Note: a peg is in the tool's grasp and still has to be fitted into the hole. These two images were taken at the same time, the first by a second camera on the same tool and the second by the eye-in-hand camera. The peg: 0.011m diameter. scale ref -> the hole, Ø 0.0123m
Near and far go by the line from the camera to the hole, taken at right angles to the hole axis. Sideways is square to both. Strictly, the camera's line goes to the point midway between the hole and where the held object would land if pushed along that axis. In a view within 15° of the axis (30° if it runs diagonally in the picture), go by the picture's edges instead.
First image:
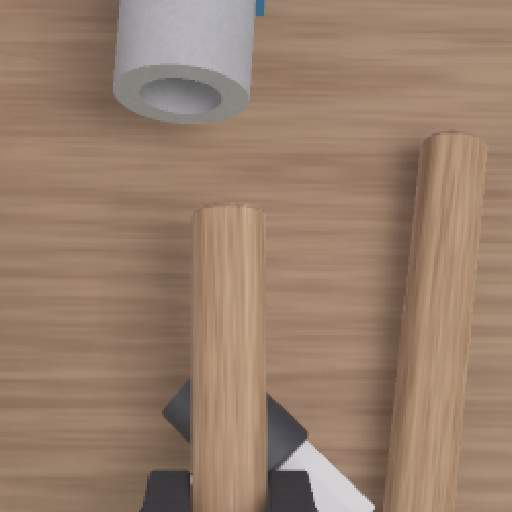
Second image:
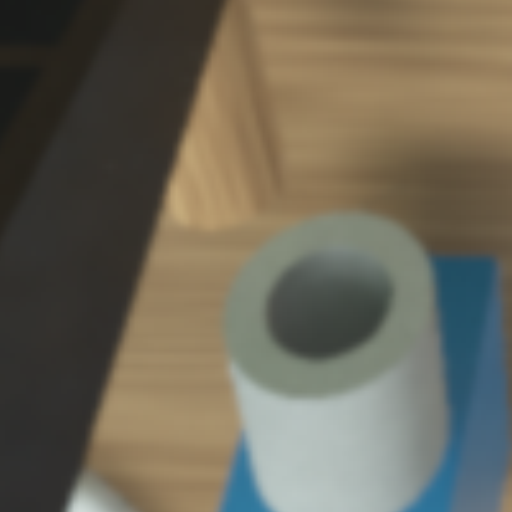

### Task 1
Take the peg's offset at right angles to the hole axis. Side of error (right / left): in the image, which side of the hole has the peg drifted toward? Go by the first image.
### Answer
Right

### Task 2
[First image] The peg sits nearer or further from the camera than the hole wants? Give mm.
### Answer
Further, 0.9 mm.

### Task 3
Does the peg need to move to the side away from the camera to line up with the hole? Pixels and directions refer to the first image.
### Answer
No

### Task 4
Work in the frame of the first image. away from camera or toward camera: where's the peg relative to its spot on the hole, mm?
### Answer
away from camera, 0.9 mm

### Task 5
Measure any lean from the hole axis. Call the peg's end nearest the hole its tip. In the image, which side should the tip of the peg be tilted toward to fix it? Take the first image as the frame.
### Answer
Right

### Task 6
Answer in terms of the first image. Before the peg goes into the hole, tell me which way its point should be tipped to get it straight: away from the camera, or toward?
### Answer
Away

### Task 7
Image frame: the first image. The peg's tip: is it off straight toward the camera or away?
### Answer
Toward, by 3°.

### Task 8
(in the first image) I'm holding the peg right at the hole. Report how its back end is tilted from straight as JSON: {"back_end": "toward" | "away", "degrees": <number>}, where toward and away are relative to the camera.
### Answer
{"back_end": "away", "degrees": 3}
